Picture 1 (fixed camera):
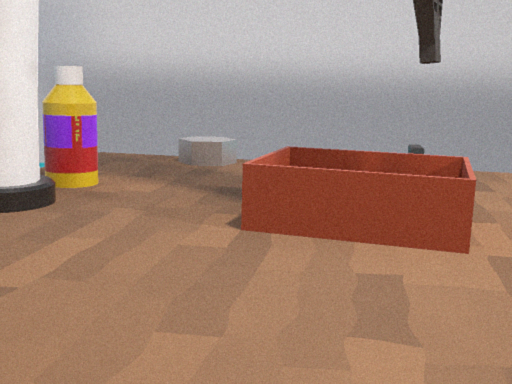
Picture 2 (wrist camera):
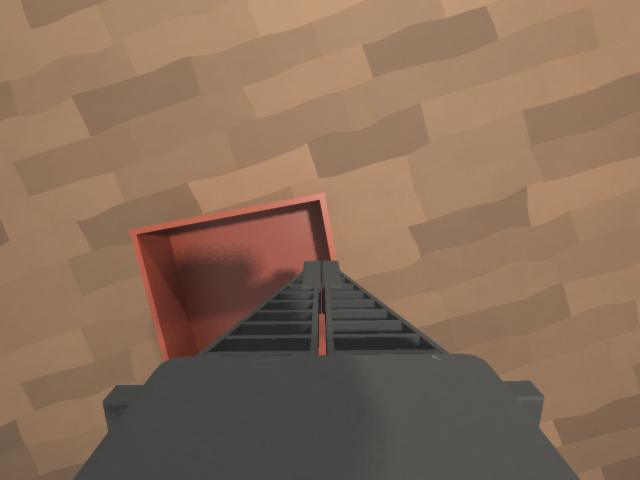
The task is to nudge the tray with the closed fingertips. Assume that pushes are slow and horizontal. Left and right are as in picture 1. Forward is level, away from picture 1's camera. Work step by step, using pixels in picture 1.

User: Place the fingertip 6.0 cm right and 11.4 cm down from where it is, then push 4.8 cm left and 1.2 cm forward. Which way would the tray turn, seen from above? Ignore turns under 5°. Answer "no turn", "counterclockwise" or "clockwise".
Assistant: Center of mass: [362, 200]
Path: [499, 226] to [428, 220]
Looking along the push, its line passes 4.7 cm left of the center of mass.
Pushing on the left turns it clockwise.
Answer: clockwise
